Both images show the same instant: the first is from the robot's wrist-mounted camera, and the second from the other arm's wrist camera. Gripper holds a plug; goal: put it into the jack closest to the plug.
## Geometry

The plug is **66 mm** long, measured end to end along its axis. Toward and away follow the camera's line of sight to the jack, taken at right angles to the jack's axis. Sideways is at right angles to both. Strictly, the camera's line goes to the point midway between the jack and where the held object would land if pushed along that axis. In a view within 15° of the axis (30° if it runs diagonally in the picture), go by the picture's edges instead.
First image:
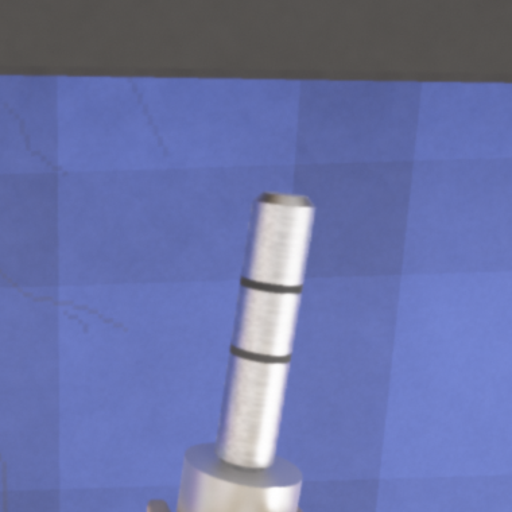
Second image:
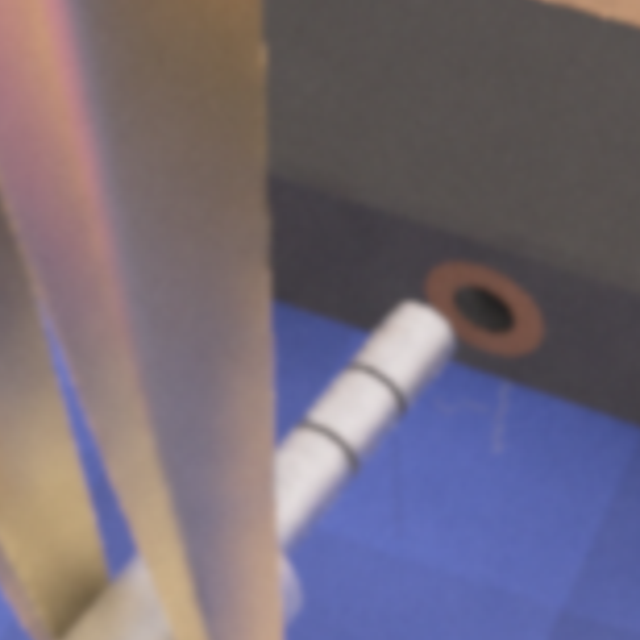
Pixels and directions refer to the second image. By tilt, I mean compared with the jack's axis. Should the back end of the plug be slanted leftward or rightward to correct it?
It should be slanted rightward.
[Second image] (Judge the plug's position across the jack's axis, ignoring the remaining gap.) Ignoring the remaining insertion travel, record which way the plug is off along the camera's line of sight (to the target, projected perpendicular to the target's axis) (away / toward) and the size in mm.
Toward, 10.2 mm
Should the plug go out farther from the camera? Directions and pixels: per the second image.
Yes
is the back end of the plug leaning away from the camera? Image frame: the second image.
no
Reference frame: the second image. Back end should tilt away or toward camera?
away
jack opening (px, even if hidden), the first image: [259, 73]
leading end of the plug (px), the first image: [285, 194]
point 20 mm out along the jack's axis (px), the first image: [241, 246]
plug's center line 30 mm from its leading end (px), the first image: [242, 464]
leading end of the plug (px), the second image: [428, 326]
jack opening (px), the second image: [484, 309]
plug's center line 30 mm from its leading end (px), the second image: [234, 562]
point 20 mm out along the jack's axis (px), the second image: [387, 468]
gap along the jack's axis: 11.6 mm
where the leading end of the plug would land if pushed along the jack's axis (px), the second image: [486, 234]
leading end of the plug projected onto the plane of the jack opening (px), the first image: [298, 80]
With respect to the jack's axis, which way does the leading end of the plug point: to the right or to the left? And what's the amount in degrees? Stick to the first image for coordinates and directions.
right, 2°
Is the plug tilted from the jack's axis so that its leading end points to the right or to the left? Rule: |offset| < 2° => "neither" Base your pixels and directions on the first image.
right
